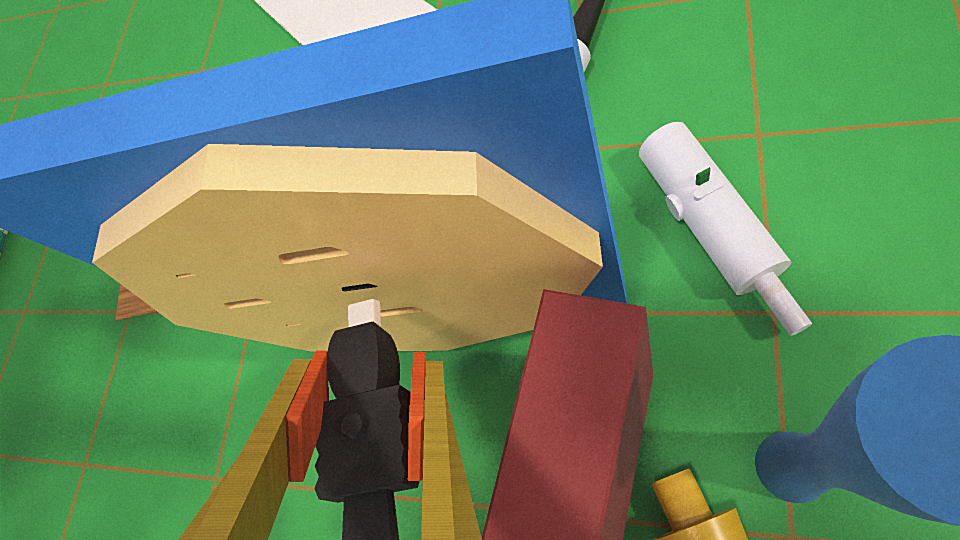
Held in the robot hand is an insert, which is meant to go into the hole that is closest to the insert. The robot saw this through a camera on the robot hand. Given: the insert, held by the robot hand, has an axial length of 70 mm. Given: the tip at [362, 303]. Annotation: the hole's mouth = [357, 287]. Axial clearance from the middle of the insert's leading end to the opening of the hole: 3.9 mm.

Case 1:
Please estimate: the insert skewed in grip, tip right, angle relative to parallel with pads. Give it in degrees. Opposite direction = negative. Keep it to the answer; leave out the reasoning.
-6
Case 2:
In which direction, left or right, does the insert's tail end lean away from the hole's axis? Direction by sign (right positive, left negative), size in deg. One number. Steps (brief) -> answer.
Tip at [362, 303]
30 mm back along its center line: [367, 456]
If it were straight, that would be at [355, 460]
The difference has a component of 11.5 px right
At about 5.71 px/mm, that's 11.5 / 5.71 = 2.0 mm
Its tail end leans asin(2.0 / 30) = 4° that way, so its tip points left
Answer: 4
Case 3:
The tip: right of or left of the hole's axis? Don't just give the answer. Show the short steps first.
Tip at [362, 303], hole at [357, 287]
Gap along the axis ≈ 3.9 mm
Pushed straight in, it lands at [363, 285]
Its miss has a component of 5.1 px right
Scale that way ≈ 5.02 px/mm
Offset = 5.1 / 5.02 = 1.0 mm
Answer: Right
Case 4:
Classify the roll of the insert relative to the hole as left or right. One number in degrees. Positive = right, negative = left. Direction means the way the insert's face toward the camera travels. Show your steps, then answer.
Across its tip, its midline runs from [347, 307] to [377, 299]
Matched to the hole, that would run from [347, 307] to [377, 299]
So it's rolled about 0°
Answer: 0
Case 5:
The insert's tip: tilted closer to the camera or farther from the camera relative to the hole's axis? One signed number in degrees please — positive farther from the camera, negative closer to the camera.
8
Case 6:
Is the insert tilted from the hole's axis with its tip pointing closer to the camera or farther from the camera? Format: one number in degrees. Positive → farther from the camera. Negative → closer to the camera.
8
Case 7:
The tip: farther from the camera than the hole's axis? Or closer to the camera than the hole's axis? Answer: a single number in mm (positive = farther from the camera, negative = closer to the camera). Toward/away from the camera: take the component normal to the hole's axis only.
-1.3
